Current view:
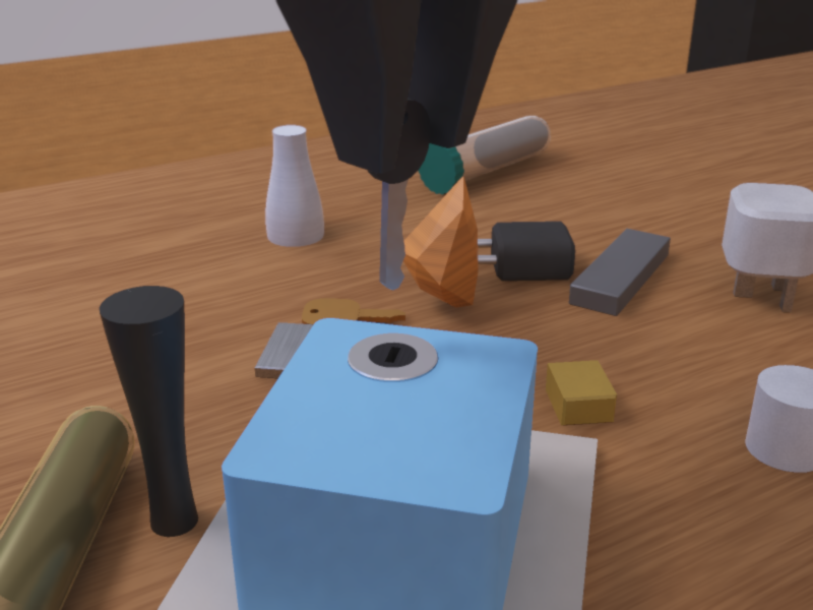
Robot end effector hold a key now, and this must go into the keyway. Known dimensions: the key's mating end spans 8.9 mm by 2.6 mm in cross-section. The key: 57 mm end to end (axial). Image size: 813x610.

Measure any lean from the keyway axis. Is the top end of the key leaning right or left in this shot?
Right.
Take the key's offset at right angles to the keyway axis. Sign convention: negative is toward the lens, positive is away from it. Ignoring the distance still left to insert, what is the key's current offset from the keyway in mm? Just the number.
6.9
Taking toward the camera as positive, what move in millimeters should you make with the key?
6.9 mm
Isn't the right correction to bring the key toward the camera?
Yes
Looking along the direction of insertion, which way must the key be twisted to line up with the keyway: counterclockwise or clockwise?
counterclockwise
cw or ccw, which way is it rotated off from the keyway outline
cw
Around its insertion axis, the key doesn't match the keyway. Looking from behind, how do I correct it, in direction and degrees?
Counter-clockwise by 30°
